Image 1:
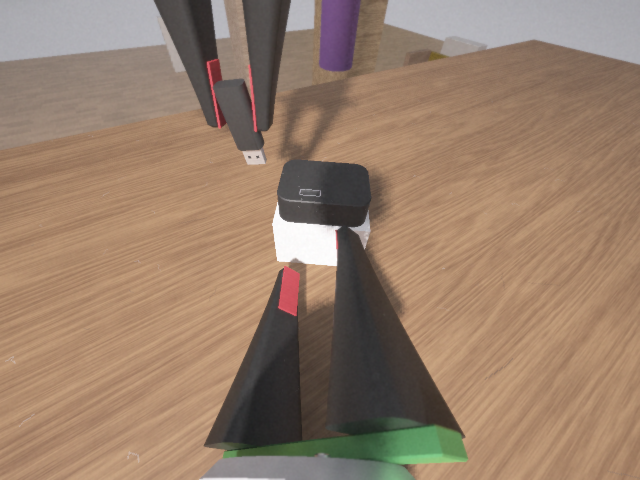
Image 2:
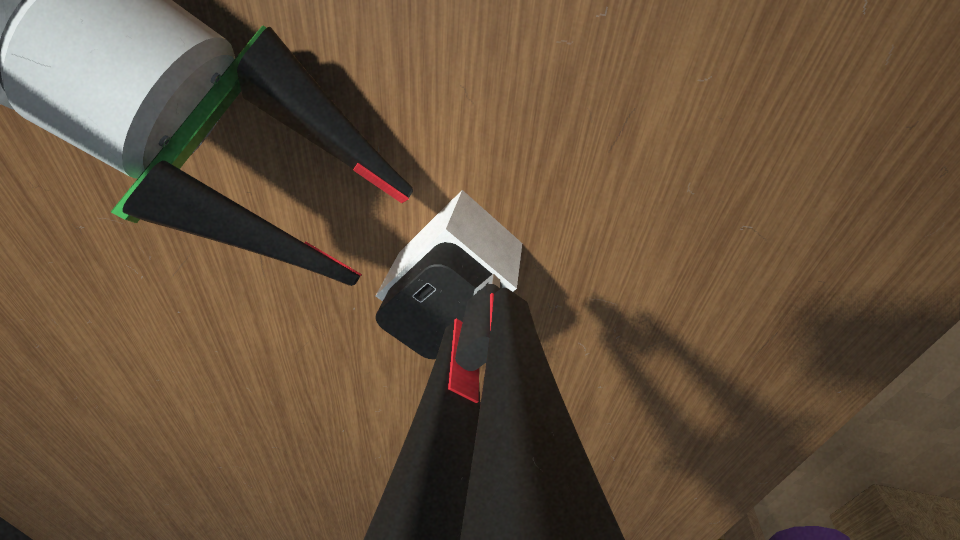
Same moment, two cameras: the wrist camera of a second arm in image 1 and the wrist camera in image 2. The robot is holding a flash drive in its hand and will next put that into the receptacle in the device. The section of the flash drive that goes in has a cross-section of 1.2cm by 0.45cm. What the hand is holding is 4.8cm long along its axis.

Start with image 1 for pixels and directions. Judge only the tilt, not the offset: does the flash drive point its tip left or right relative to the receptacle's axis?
right

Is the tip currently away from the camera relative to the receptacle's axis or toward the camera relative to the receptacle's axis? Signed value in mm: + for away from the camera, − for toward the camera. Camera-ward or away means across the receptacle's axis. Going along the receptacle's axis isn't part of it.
19

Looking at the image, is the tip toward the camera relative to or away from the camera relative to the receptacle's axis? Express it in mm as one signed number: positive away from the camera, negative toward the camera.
19

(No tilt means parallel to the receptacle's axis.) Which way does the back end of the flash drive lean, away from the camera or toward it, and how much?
Toward the camera, 2 degrees.

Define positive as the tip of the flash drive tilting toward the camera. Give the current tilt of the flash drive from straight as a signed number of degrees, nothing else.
-2

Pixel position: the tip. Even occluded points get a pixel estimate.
(257, 162)

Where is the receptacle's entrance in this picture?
(310, 192)

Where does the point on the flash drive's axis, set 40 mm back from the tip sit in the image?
(234, 99)

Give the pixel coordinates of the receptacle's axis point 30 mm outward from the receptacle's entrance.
(311, 151)

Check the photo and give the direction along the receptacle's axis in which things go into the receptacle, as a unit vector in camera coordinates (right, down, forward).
[-0.03, 0.66, 0.75]

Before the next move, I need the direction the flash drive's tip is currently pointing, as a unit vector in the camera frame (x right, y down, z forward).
[0.13, 0.61, 0.78]

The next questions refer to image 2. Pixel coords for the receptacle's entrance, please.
(424, 292)

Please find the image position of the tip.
(487, 284)

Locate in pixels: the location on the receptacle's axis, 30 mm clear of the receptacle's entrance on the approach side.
(406, 336)

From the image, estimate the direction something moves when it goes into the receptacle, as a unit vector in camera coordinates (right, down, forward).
[0.15, -0.59, 0.80]

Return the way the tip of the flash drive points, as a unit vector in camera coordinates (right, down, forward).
[0.09, -0.46, 0.89]

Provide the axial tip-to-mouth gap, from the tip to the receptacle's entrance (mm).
11 mm

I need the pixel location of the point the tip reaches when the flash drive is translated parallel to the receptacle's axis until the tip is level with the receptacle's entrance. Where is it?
(490, 269)

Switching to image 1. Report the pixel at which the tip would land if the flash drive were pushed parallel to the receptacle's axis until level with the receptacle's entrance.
(259, 176)

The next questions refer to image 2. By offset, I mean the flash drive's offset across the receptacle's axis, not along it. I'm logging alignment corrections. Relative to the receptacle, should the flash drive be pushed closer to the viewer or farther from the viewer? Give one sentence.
It should be pushed farther from the viewer.

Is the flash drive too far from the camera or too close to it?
Too close to the camera, by 26 mm.
